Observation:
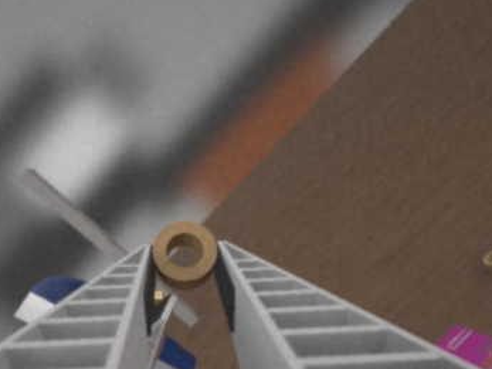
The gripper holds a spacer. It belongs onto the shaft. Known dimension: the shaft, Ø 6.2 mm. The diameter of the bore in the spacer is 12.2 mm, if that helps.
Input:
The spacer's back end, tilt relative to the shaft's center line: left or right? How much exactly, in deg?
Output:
left, 20 degrees
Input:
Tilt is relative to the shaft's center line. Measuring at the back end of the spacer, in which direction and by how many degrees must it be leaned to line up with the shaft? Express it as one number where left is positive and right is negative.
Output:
-20°
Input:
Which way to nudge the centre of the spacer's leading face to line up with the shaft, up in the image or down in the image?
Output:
down
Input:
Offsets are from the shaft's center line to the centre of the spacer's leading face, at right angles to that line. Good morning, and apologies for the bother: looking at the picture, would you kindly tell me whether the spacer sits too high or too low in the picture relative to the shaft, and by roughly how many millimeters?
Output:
Too high, by 1.3 mm
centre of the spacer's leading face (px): [184, 261]
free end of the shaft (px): [158, 295]
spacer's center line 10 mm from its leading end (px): [184, 251]
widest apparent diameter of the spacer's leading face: 59 px
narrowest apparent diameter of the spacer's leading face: 55 px
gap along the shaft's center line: 32.8 mm
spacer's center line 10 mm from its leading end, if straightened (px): [195, 250]
